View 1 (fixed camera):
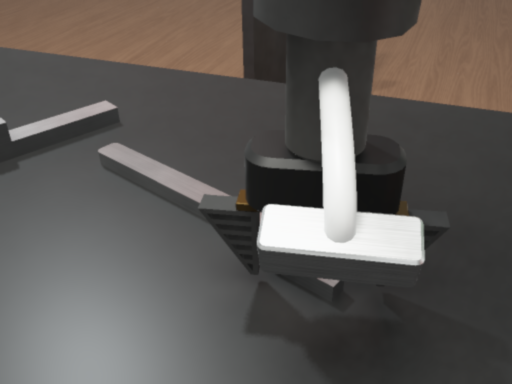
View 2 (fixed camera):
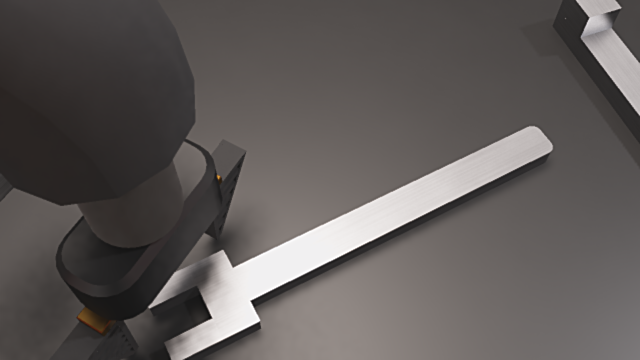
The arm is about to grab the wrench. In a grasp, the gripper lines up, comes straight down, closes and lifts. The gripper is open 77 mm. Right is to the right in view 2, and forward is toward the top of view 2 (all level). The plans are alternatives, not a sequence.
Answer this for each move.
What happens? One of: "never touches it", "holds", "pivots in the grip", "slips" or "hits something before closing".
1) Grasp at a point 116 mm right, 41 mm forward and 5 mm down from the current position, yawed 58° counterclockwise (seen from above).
holds
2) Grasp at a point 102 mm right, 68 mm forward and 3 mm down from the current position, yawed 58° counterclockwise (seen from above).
hits something before closing
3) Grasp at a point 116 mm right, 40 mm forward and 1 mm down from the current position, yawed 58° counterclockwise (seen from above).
holds
